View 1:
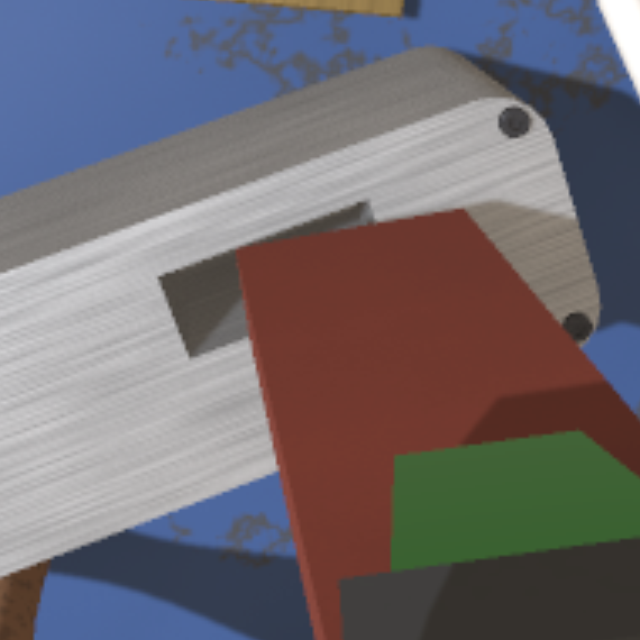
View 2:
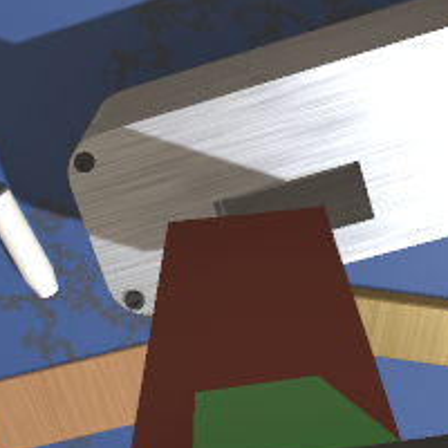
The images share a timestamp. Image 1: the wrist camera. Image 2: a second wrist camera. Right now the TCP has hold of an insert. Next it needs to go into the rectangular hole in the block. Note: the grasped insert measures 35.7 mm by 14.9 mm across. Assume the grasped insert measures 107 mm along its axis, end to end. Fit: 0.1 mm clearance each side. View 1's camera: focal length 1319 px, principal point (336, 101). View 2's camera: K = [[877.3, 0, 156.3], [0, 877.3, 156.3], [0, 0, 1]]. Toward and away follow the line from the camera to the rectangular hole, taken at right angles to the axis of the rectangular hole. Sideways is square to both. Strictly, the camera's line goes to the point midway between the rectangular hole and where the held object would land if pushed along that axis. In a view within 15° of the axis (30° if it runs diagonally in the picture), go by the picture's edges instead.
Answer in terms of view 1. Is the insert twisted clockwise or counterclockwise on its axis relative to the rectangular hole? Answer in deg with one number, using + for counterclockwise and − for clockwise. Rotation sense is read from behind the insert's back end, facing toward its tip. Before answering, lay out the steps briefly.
Across its tip, its midline runs from (249, 289) to (459, 251)
Matched to the rectangular hole, that would run from (254, 308) to (455, 233)
So it's rolled about 11° clockwise
So: -11
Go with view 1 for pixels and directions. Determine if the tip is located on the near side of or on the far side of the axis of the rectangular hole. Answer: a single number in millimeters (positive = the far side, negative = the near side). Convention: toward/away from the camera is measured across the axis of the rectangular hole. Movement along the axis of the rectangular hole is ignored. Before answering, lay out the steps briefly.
View 1: tip at (355, 270), rectangular hole at (278, 279)
View 2: tip at (248, 242), rectangular hole at (293, 210)
Let g be the gap along the axis, d the offset away from view 1's camera, and s the offset to the right in view 1
s ≈ 11.8 mm
In view 1 it looks 2.3 mm out along the axis: 0.36 g + 0.93 d - 0.07 s = 2.3
In view 2 it looks 5.0 mm out along the axis: 0.35 g - 0.93 d + 0.09 s = 5.0
Solving: g = 9.9 mm, d = -0.5 mm
So: -0.5
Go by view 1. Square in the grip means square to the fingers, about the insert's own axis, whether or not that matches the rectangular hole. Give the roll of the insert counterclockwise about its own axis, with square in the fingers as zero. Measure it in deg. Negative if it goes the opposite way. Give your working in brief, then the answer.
Across its tip, its midline runs from (249, 289) to (459, 251)
Square in the fingers, that would run from (249, 290) to (459, 251)
So it's rolled about 0°
So: 0
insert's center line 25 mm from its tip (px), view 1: (384, 331)
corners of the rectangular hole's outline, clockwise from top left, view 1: (157, 276), (367, 199), (396, 282), (189, 359)
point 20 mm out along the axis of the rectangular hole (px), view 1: (292, 325)
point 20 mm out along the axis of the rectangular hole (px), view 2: (300, 241)
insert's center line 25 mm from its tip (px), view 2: (252, 288)
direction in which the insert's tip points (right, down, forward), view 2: [0.07, -0.28, 0.96]
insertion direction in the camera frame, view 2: [0.07, -0.28, 0.96]
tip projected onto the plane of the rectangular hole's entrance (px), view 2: (247, 226)
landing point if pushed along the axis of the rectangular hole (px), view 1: (345, 249)
